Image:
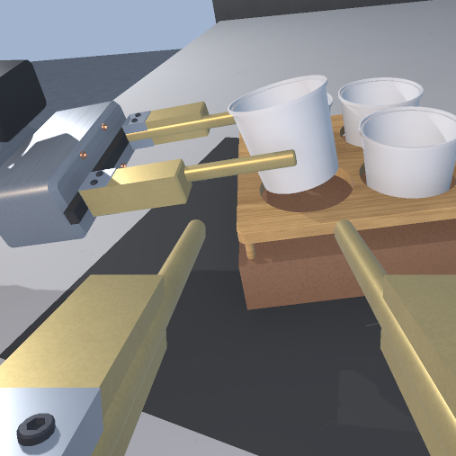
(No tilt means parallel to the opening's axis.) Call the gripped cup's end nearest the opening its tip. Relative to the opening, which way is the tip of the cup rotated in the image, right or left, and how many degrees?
Right, 10 degrees

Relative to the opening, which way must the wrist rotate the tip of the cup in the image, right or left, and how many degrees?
Left, 10 degrees

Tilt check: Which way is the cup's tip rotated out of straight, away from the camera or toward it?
The tip is rotated 6° toward the camera.

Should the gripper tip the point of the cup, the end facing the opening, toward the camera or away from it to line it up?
Away from it

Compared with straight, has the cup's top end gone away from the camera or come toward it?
Away

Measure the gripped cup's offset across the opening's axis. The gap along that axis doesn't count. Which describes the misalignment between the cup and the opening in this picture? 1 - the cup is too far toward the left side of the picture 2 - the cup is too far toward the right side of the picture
1

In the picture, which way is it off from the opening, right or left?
left
